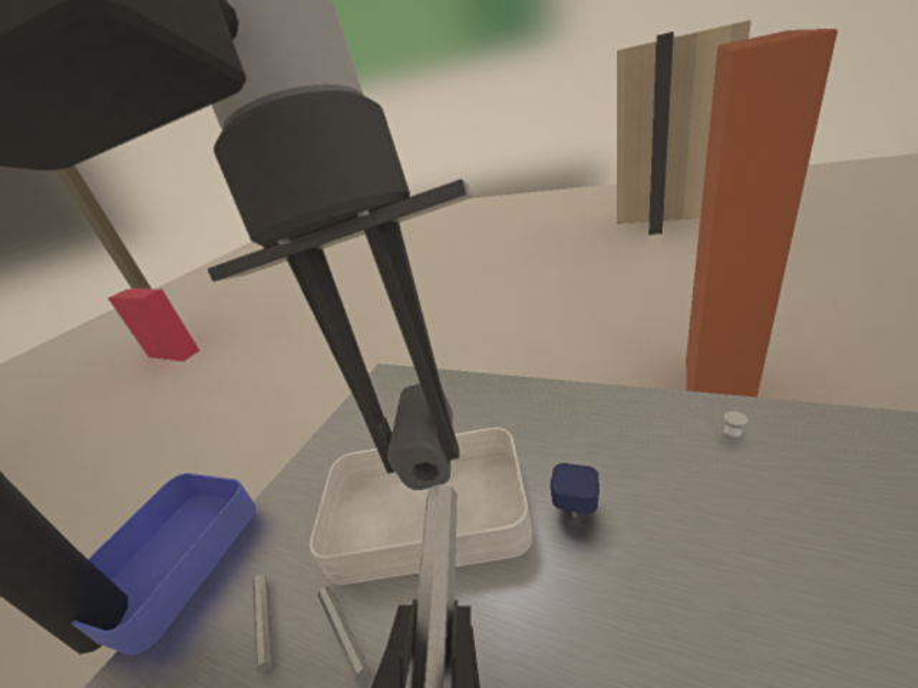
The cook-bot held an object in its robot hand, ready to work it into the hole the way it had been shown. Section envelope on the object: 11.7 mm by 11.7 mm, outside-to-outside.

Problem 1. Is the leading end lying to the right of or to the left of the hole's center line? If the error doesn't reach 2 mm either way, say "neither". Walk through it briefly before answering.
Leading end at (441, 494), hole at (425, 472)
Gap along the axis ≈ 18.0 mm
Pushed straight in, it lands at (444, 460)
Its miss has a component of 17.4 px to the right
Scale that way ≈ 2.23 px/mm
Offset = 17.4 / 2.23 = 7.8 mm
Answer: right
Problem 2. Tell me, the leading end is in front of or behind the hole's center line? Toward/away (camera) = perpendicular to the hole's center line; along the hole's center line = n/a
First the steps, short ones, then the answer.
Leading end at (441, 494), hole at (425, 472)
Gap along the axis ≈ 18.0 mm
Pushed straight in, it lands at (444, 460)
Its miss has a component of 13.6 px toward the viewer
Scale that way ≈ 1.51 px/mm
Offset = 13.6 / 1.51 = 9.0 mm
Answer: in front
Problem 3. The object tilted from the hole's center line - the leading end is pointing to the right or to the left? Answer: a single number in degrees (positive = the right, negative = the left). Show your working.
Leading end at (441, 494)
50 mm back along its center line: (433, 631)
If it were straight, that would be at (433, 631)
The difference has a component of 0.0 px to the right
At about 3.24 px/mm, that's 0.0 / 3.24 = 0.0 mm
Its tail end leans asin(0.0 / 50) = 0° that way
Answer: 0
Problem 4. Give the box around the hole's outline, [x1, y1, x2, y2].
[411, 462, 439, 481]
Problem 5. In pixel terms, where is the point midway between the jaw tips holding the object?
(435, 613)
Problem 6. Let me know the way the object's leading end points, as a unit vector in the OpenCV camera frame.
[0.02, -0.55, 0.84]
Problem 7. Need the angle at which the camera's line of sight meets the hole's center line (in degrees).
50°
